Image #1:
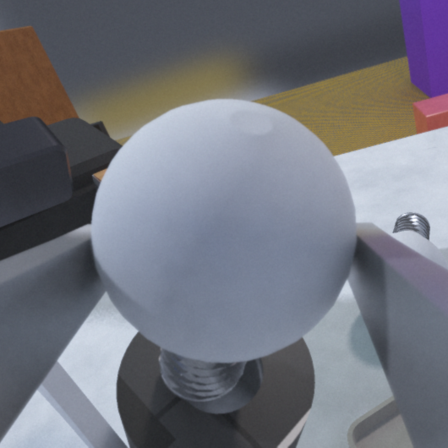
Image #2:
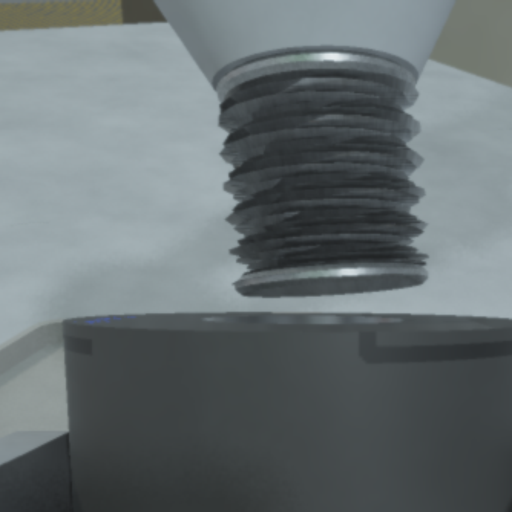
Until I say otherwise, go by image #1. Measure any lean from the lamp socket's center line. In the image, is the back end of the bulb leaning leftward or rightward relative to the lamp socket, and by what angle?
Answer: Rightward, 6°
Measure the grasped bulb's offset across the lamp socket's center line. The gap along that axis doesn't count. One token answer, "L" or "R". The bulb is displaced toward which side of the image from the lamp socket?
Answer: L
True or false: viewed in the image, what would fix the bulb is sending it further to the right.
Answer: True
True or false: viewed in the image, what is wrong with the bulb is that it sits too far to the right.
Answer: False
